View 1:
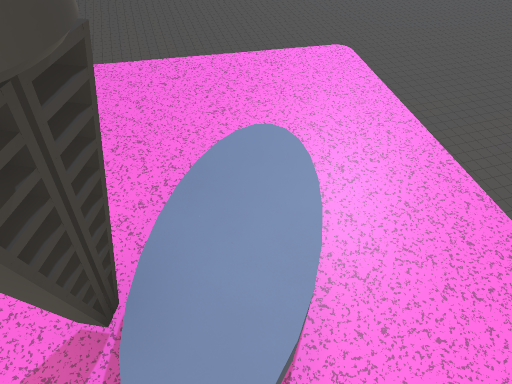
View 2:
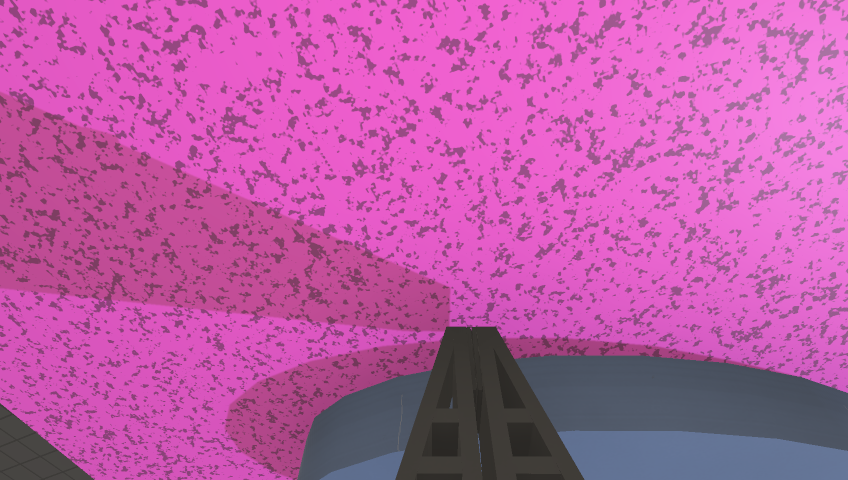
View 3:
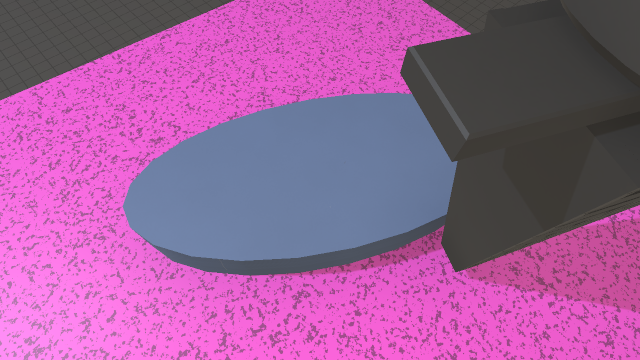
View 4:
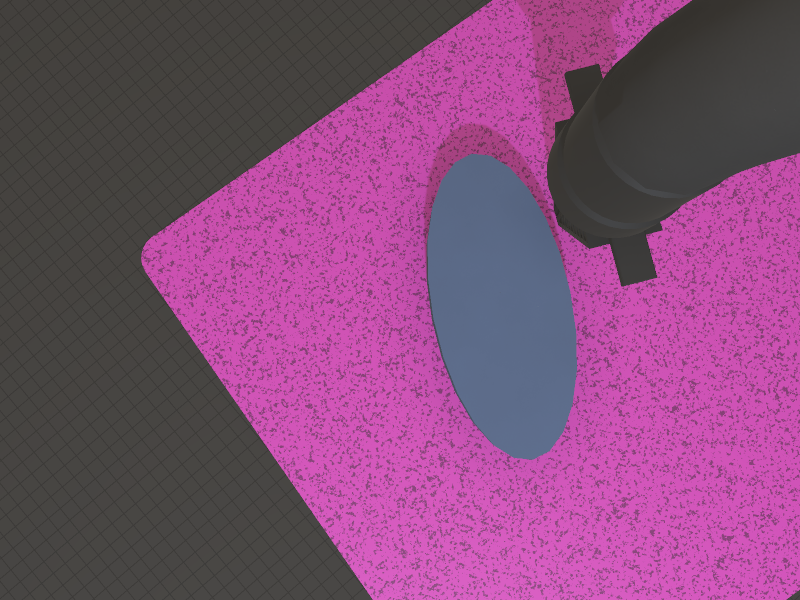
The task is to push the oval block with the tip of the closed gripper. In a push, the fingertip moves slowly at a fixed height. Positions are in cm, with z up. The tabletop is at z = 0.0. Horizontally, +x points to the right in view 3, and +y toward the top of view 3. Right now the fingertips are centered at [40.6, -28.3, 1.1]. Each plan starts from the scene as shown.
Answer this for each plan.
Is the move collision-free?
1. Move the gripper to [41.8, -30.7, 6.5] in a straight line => Yes.
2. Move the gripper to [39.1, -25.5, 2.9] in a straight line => No.
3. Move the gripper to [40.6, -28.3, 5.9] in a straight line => Yes.
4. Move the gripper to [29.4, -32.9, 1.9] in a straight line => Yes.
